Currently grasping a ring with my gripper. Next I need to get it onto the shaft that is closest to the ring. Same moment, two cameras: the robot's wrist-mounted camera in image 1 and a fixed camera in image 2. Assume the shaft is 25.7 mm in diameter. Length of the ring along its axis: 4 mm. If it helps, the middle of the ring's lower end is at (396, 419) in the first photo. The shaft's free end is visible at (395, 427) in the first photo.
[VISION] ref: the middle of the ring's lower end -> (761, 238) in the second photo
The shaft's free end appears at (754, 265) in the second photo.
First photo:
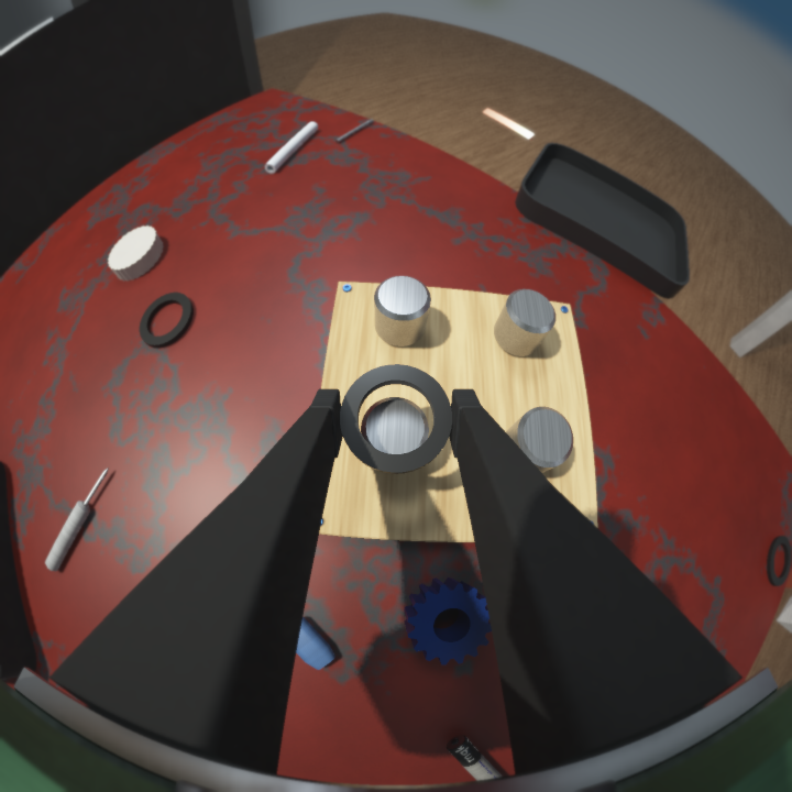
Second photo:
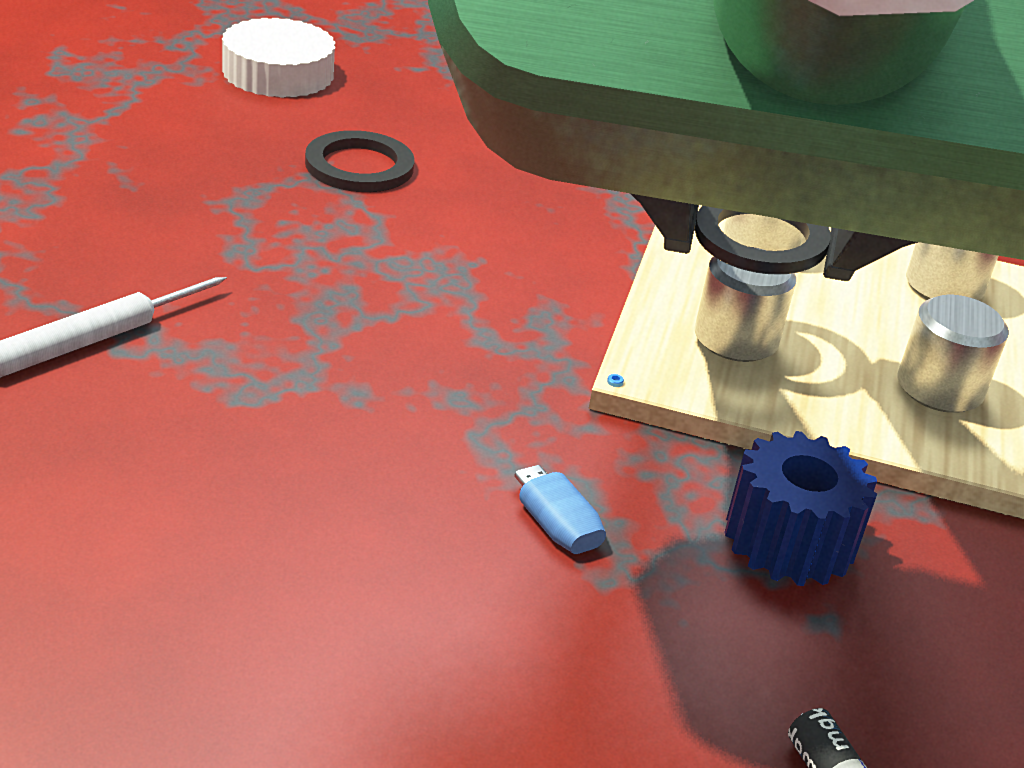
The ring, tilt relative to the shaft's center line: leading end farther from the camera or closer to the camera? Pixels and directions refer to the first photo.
Farther
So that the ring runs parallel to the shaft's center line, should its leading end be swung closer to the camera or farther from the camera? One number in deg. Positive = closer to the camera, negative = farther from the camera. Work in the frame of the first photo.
2
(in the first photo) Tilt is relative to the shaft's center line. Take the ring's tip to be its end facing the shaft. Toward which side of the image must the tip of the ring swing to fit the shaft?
Left
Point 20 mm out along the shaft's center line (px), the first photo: (397, 409)
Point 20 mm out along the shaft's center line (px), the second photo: (769, 205)
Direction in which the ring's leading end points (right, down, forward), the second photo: [-0.07, 0.79, 0.61]
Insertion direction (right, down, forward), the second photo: [-0.12, 0.80, 0.58]
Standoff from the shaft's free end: 9 mm
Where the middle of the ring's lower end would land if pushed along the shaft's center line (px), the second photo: (754, 265)
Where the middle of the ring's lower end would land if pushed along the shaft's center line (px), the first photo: (395, 427)
